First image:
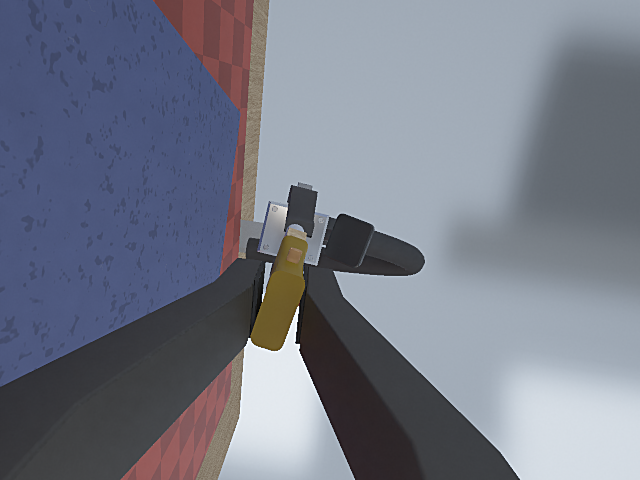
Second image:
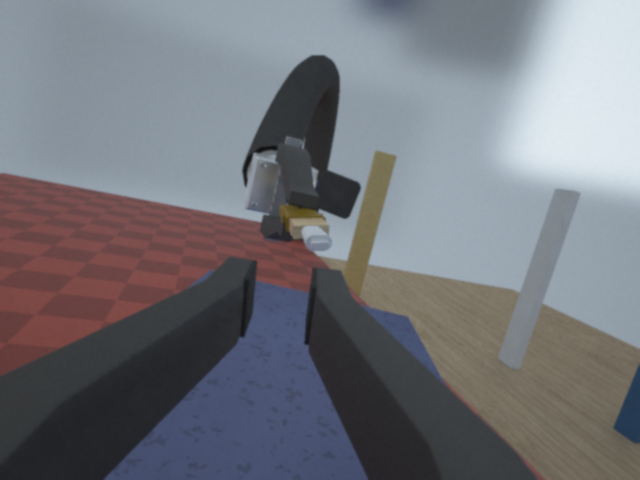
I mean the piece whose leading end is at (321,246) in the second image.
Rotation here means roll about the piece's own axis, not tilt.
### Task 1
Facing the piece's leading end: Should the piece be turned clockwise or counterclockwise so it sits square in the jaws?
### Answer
clockwise
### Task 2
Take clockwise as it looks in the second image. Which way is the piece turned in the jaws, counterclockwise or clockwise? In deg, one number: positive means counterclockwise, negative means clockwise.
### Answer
12.2
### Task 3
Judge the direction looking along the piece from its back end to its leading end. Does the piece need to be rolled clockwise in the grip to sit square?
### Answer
no
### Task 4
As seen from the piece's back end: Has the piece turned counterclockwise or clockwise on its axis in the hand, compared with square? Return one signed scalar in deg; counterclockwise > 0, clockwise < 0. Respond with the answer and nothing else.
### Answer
-12.2
